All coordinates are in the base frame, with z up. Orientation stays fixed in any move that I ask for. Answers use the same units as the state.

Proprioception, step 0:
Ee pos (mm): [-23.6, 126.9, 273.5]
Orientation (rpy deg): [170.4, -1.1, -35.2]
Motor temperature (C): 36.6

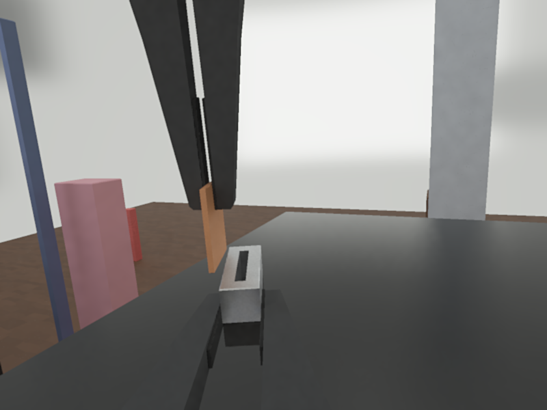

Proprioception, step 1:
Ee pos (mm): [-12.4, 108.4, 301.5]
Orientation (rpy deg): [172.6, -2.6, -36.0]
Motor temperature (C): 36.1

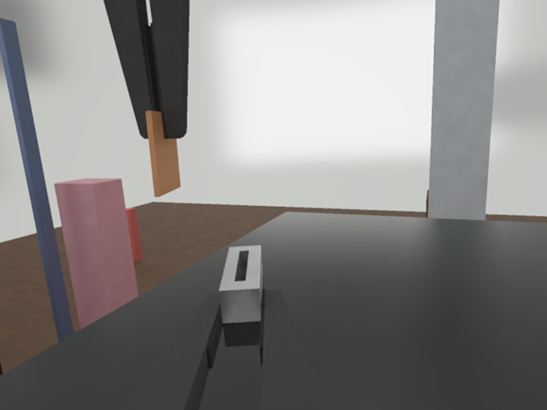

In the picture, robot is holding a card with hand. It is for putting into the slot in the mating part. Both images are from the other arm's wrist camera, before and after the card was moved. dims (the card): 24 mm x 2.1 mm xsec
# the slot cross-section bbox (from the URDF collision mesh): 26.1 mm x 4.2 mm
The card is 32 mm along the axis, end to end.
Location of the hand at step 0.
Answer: [-23.6, 126.9, 273.5]

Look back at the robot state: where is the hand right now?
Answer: [-12.4, 108.4, 301.5]
